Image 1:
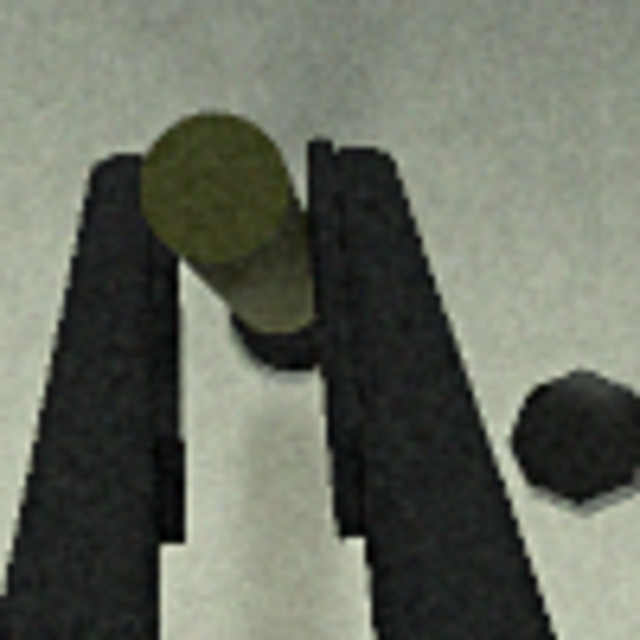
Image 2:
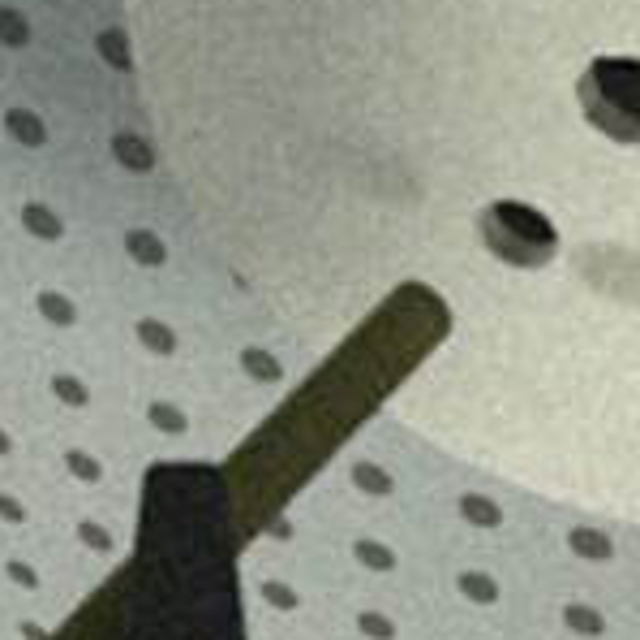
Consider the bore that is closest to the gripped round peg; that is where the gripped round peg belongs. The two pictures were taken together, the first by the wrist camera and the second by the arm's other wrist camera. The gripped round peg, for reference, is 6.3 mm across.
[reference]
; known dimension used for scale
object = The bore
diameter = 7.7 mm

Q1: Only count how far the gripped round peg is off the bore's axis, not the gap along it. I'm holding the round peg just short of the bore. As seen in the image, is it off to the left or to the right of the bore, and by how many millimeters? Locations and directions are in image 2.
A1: To the left, 4.0 mm
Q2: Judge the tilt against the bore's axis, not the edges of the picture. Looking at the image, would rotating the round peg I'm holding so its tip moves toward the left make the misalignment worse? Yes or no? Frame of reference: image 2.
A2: No
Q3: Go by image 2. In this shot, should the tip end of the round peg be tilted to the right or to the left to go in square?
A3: It should be tilted to the left.
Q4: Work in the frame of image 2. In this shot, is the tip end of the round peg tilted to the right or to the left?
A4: It's tilted to the right.
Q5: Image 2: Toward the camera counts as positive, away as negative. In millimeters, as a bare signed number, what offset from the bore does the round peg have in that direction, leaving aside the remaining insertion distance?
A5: -1.5
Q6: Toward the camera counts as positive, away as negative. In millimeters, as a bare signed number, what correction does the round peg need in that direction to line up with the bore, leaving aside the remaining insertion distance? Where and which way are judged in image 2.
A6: 1.5
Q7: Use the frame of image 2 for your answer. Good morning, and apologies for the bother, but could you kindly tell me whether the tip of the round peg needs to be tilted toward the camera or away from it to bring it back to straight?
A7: Away
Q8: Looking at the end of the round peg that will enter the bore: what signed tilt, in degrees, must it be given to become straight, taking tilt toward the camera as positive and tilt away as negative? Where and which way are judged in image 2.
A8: -3°
